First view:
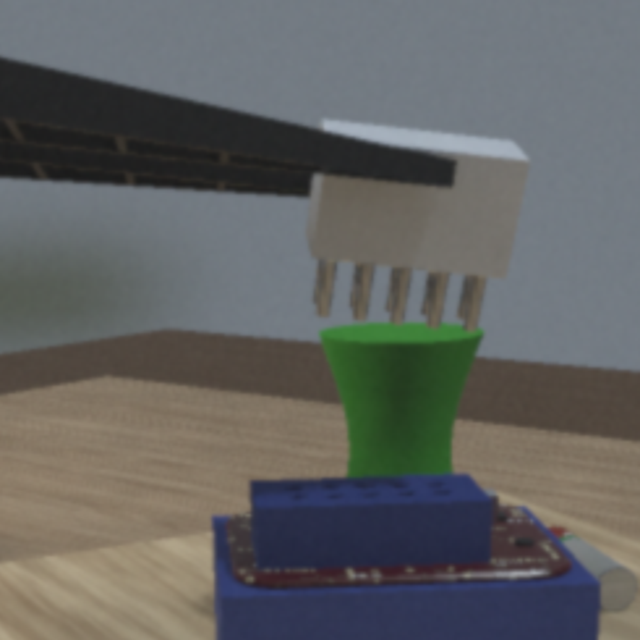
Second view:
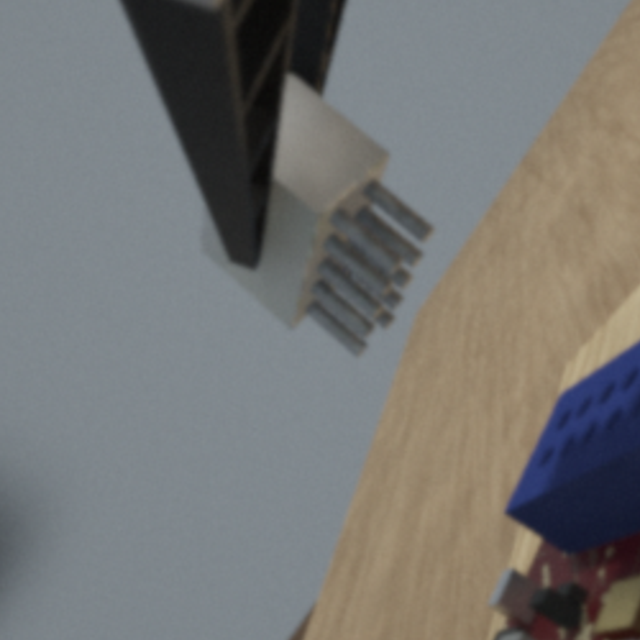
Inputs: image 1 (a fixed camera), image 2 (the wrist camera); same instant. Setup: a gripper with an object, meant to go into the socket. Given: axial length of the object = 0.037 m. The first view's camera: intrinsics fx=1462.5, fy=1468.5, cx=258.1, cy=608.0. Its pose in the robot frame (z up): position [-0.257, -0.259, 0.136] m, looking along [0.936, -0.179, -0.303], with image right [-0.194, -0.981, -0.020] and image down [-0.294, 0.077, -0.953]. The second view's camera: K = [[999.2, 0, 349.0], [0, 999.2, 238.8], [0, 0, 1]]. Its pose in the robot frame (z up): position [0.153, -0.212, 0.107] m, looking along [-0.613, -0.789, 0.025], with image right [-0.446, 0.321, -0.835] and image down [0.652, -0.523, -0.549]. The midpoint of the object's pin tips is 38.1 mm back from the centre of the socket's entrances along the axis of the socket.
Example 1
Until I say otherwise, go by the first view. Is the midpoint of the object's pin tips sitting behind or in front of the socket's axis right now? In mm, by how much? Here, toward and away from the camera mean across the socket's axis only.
behind, 1 mm
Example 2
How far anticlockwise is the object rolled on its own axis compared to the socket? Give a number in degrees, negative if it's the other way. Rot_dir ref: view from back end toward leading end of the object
0
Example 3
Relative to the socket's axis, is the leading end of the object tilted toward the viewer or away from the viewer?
away
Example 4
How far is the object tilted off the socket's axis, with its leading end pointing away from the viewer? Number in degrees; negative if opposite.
11
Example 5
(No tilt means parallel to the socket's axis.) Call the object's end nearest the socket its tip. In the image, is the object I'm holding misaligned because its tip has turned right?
No
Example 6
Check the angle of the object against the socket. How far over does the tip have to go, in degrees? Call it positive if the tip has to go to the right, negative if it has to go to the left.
+9°
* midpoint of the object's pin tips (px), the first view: [393, 316]
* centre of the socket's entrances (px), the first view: [366, 489]
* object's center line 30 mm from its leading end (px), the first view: [417, 175]
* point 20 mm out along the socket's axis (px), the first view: [367, 400]
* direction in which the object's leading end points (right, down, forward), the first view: [-0.12, 0.87, 0.49]
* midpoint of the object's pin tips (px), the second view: [393, 297]
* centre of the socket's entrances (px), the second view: [597, 412]
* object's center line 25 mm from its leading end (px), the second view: [286, 206]
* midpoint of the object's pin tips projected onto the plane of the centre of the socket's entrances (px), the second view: [581, 421]
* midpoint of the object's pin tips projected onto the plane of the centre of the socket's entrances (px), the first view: [392, 489]
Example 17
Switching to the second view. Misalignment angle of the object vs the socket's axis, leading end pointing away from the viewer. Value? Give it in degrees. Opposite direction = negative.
-12
